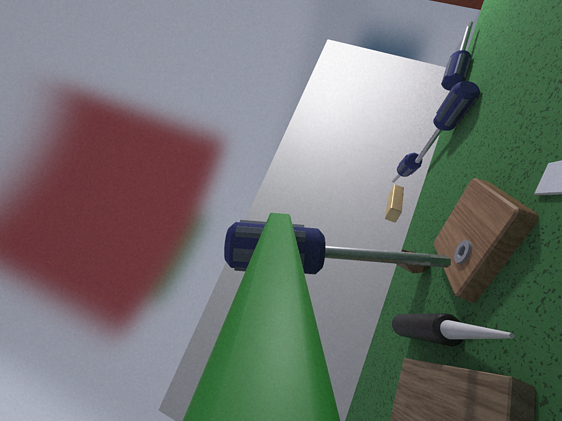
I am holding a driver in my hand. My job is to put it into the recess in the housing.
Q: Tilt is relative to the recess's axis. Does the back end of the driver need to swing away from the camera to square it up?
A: Yes
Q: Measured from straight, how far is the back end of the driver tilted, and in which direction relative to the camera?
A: 13°, toward the camera
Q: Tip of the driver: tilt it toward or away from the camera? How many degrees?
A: Toward, 13°
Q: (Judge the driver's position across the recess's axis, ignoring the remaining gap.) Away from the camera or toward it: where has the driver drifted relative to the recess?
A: Toward it
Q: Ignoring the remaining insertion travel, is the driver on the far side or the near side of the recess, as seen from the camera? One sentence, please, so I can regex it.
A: It is on the near side.
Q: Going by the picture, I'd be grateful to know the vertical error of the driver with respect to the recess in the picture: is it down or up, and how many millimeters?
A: Down, 7.6 mm
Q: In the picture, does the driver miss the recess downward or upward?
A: It misses downward in the picture.
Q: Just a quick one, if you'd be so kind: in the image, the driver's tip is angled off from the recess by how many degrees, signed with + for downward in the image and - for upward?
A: -16°
